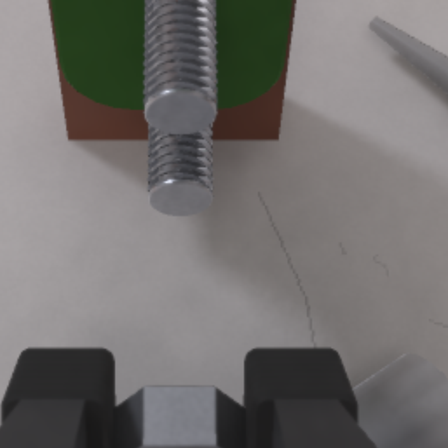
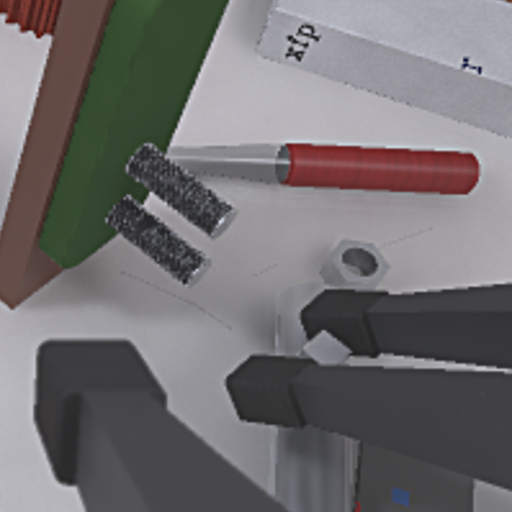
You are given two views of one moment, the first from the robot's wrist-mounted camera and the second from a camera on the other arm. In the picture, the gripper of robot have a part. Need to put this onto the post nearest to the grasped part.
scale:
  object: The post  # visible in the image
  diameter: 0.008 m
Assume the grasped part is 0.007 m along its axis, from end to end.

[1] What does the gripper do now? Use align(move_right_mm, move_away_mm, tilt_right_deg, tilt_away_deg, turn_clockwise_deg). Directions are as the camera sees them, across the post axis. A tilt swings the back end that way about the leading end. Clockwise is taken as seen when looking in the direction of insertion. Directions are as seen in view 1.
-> align(0.1, 0.0, 0, 0, 0)
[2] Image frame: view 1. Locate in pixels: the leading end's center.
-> [179, 407]
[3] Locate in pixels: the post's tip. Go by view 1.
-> [180, 200]
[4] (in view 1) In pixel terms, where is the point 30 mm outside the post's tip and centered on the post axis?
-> [180, 437]
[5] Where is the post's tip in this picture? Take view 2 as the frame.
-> [199, 274]
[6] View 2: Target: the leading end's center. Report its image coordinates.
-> [300, 356]
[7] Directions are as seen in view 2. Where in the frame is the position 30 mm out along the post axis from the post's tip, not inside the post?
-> [315, 367]
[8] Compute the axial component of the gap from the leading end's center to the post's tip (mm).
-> 26 mm
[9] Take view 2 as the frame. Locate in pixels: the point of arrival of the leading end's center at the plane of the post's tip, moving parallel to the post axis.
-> [199, 275]
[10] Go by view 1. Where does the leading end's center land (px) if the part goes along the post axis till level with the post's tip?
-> [179, 200]
